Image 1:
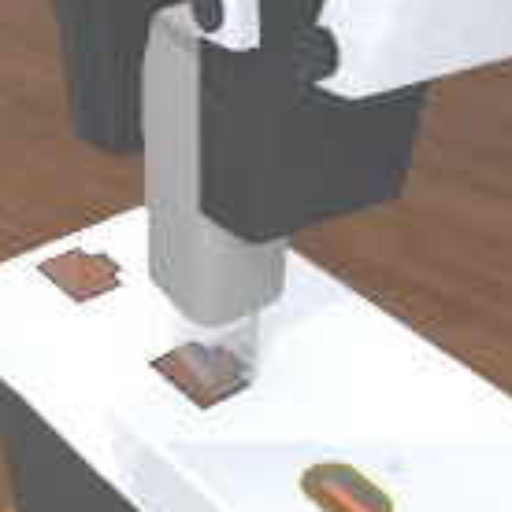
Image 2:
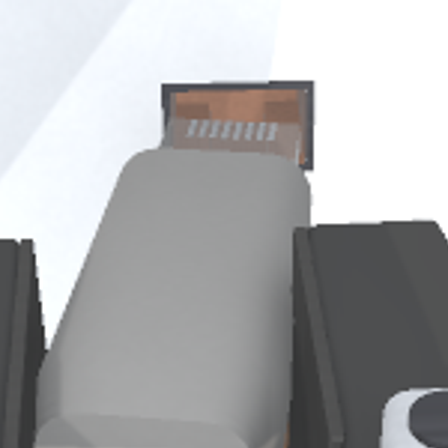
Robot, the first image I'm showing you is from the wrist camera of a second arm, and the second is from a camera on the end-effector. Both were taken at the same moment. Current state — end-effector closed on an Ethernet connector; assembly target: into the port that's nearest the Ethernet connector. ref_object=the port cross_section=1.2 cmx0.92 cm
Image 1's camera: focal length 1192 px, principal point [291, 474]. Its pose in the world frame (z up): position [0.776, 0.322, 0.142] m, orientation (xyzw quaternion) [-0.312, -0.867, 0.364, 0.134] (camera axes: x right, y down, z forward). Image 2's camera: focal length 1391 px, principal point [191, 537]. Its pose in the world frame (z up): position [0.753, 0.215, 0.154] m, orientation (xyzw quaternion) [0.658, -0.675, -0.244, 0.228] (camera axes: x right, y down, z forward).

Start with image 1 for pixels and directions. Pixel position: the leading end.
[212, 364]
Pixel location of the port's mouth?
[198, 373]
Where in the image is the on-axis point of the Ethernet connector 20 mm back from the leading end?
[215, 254]
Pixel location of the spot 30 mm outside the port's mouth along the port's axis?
[186, 187]
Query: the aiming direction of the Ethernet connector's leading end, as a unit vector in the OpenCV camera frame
[-0.07, 0.64, 0.76]
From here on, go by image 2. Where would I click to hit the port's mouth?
[238, 128]
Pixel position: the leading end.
[234, 155]
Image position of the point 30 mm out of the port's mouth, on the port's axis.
[243, 295]
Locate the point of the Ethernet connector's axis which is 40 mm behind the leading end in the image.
[170, 398]
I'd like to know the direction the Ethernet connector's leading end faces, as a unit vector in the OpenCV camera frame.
[0.13, -0.62, 0.77]
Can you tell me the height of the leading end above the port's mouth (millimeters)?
0.8 mm
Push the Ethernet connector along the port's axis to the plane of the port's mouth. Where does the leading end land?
[234, 151]
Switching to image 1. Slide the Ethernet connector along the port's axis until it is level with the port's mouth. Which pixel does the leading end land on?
[212, 369]
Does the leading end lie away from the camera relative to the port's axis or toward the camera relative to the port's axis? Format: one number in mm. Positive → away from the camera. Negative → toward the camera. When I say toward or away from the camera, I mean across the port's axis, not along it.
0.9
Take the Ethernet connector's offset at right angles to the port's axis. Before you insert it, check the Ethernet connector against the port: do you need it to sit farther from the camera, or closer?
Closer
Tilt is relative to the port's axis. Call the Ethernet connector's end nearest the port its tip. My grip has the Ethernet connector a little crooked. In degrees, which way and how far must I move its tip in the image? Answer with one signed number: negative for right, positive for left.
-3°
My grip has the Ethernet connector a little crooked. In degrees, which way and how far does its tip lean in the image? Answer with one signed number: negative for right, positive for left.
3°
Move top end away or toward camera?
away
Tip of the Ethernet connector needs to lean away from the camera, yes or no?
No
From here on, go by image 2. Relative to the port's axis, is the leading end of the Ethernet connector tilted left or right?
right
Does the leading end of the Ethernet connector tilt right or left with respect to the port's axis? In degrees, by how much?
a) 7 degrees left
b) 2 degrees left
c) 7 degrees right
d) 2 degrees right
c
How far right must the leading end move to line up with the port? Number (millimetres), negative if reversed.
0.4
